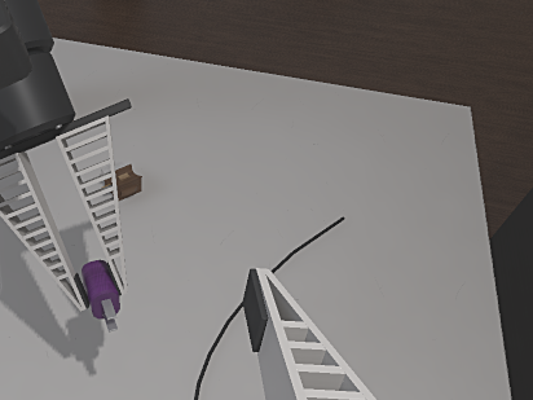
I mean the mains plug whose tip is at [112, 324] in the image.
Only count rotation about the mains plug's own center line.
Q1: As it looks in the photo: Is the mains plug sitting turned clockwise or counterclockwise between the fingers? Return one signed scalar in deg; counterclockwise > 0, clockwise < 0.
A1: -15
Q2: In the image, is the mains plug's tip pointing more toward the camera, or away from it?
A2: Toward
